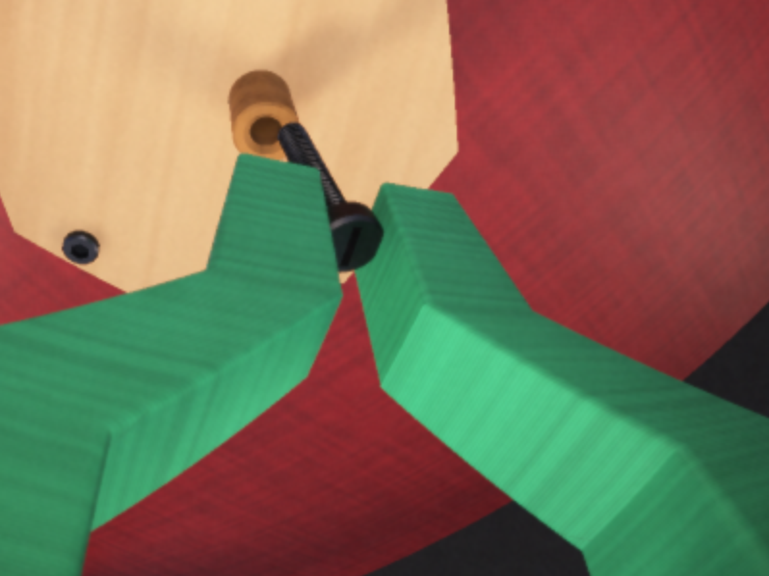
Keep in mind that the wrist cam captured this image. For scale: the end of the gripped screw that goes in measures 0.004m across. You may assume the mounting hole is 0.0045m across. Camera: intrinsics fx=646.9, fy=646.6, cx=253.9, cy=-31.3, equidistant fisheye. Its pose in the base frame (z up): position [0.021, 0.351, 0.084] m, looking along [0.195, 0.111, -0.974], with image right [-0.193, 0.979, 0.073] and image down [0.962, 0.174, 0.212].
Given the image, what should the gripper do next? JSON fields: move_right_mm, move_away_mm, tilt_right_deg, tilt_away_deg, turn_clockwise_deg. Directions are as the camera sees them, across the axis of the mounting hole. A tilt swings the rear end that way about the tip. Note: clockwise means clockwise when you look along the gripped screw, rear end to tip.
{"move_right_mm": -3.2, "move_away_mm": -0.1, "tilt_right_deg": -6, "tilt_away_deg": -3, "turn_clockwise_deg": 0}

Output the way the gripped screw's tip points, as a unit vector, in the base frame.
[-0.01, -0.12, -0.99]

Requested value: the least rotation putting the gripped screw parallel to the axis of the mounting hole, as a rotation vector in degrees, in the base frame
[7, -1, 0]

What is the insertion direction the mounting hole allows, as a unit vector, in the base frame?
[0.00, 0.00, -1.00]

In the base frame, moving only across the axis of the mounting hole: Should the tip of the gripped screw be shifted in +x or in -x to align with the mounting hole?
+x

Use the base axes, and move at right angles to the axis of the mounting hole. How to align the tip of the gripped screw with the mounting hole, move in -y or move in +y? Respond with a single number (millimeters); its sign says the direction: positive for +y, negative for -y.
-3.0
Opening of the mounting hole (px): x=266, y=134
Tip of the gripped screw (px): x=291, y=134
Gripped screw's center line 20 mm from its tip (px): x=336, y=220
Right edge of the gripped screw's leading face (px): x=305, y=130
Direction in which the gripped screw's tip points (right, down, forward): [-0.19, -0.24, 0.95]
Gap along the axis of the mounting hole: 1.4 mm
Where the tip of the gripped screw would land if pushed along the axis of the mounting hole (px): x=290, y=129
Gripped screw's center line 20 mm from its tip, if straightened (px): x=315, y=217
